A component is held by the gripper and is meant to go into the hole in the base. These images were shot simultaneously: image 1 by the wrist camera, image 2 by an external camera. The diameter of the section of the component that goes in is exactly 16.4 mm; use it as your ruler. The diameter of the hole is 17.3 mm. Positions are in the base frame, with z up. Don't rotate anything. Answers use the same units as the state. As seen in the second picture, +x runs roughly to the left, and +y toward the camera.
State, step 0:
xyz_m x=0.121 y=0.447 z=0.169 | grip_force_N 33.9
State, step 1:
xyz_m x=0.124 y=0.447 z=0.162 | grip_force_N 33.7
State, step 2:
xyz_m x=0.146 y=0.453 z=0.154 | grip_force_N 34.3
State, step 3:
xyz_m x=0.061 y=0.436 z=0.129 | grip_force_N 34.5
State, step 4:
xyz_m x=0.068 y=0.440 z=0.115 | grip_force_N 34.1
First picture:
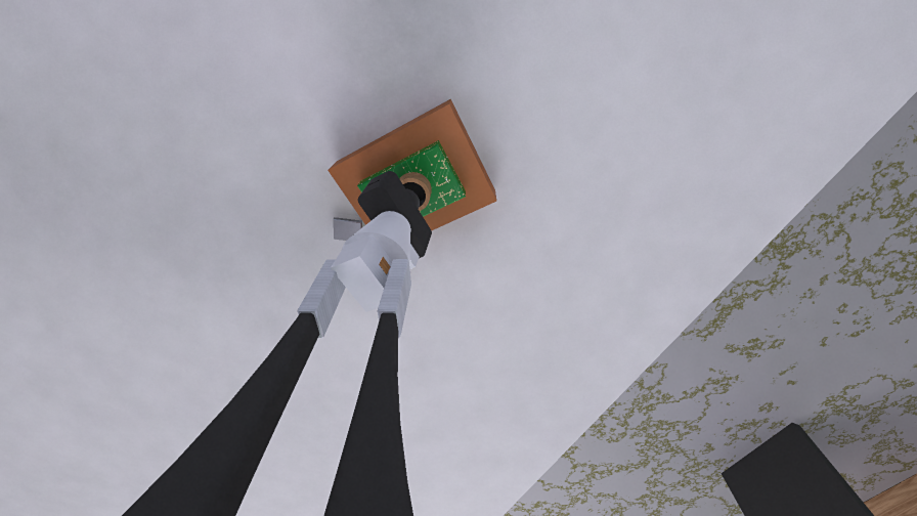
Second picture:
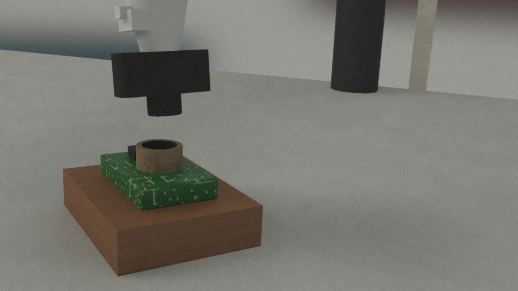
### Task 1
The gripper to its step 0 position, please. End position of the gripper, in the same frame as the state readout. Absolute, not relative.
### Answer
x=0.121 y=0.447 z=0.169
